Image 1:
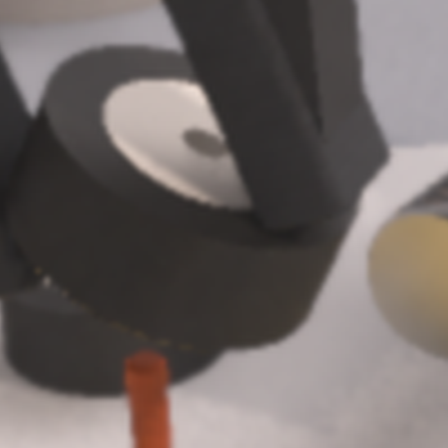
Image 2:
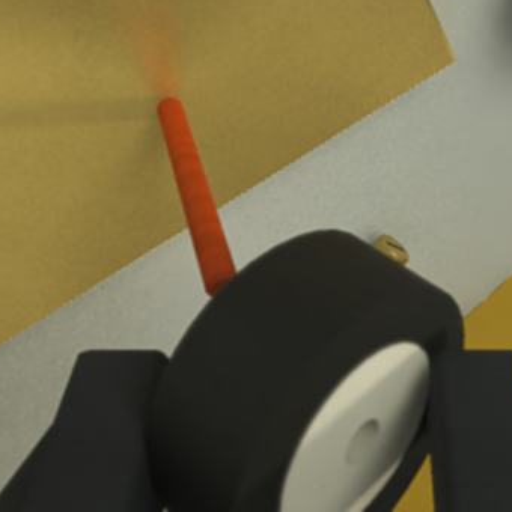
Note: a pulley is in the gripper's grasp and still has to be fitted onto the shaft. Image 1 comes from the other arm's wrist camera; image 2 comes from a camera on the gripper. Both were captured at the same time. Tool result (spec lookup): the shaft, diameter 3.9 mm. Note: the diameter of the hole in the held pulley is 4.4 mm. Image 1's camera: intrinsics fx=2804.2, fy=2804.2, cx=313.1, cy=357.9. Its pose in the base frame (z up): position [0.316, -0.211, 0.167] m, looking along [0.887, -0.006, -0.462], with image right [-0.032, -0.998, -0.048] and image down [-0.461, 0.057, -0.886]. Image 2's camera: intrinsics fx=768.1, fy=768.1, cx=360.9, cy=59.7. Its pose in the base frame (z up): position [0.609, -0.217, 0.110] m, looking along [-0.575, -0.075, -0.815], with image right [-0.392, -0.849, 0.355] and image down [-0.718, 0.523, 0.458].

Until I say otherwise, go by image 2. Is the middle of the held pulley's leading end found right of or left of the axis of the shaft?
Right
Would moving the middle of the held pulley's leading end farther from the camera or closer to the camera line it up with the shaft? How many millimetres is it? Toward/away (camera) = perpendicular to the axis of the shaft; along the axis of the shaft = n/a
Closer, 1 mm
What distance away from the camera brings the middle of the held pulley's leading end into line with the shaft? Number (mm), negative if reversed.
-1
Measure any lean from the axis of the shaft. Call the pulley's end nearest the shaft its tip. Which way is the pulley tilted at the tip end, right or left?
Left
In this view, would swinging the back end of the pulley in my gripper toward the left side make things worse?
No
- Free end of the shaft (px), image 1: x=145, y=358
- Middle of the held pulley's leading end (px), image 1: x=158, y=251
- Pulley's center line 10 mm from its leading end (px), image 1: x=196, y=163
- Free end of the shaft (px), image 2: x=223, y=288
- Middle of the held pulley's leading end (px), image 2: x=272, y=365
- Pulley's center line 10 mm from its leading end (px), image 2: x=344, y=426
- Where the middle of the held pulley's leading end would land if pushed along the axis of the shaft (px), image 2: x=245, y=284
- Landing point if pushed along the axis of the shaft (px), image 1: x=167, y=363
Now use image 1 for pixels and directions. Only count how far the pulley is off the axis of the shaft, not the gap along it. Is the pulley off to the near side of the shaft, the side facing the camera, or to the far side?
near
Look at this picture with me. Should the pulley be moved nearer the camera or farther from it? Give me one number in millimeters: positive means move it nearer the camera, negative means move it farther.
-1 mm
